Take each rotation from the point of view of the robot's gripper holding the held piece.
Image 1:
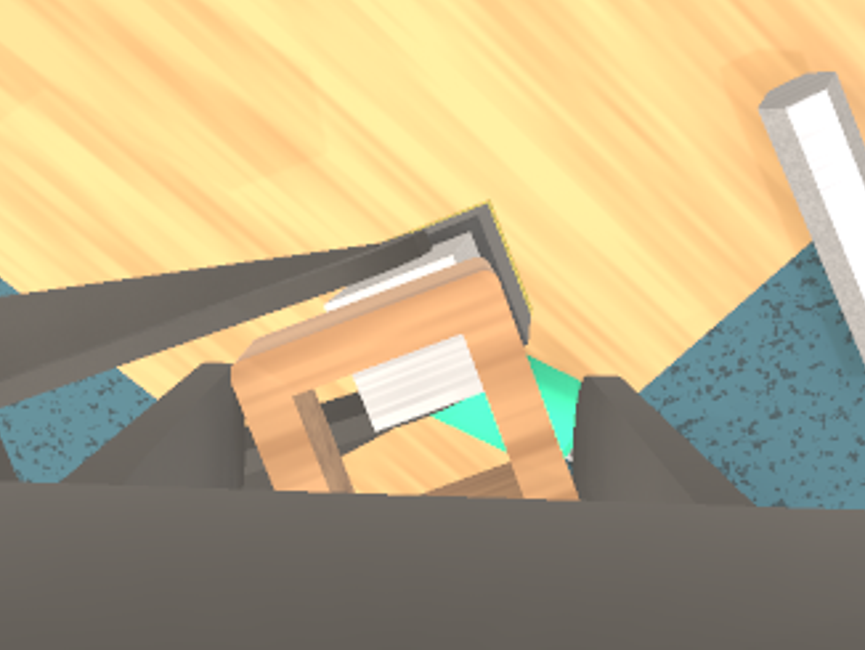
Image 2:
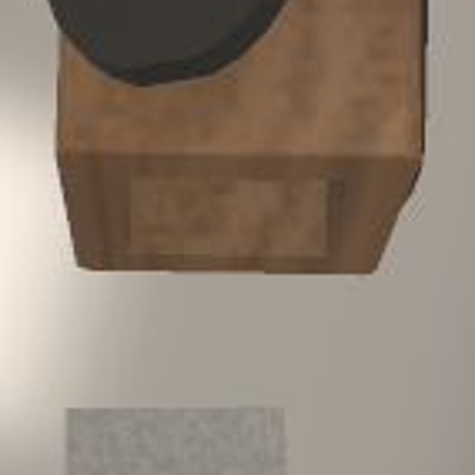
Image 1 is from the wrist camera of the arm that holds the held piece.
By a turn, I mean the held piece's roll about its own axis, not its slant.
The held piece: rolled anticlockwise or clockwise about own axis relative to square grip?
Anticlockwise
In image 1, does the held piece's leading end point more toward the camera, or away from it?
Away
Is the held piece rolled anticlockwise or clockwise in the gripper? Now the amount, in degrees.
Anticlockwise, 22 degrees
